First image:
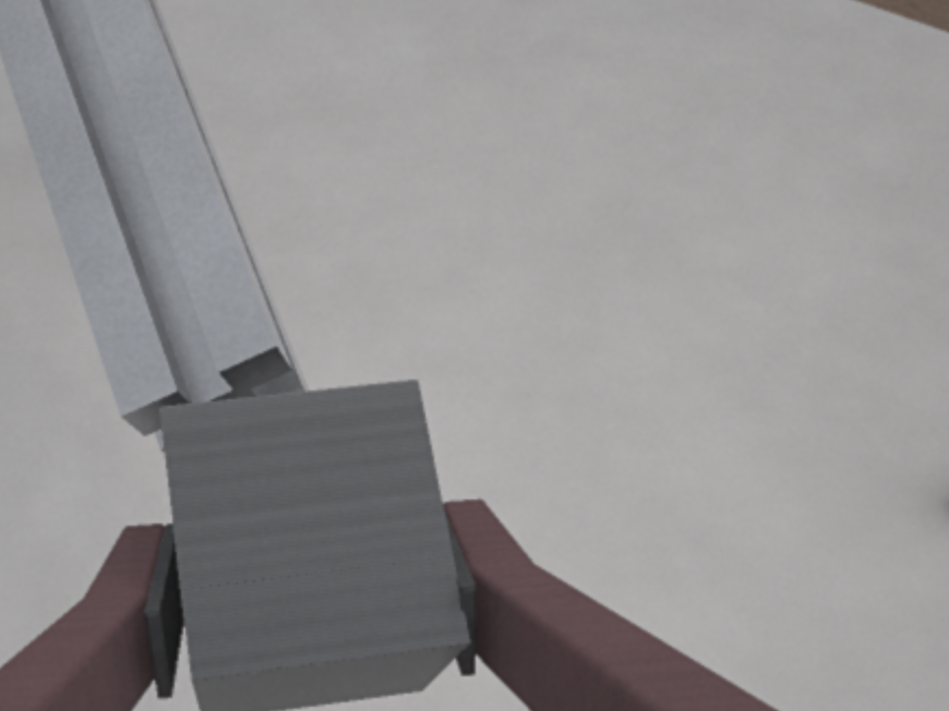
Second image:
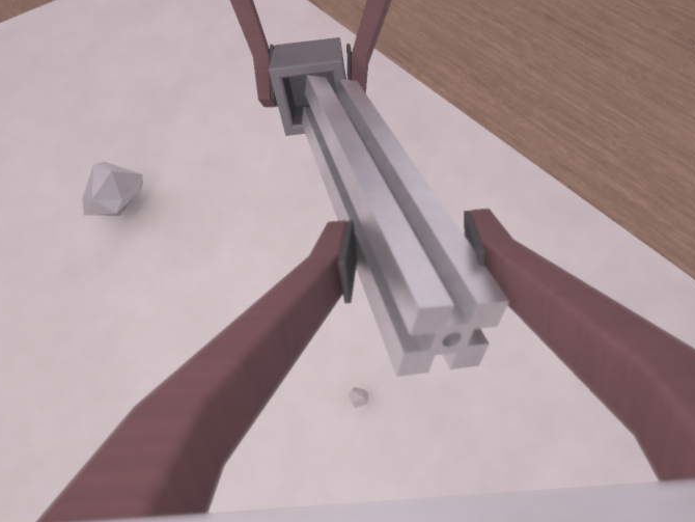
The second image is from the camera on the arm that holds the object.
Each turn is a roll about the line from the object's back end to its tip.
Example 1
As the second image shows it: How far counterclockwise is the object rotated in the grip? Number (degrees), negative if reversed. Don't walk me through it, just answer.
-17.5
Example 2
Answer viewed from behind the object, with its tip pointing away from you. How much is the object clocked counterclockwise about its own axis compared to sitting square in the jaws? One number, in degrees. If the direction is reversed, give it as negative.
-17.5
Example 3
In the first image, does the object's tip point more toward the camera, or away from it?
toward
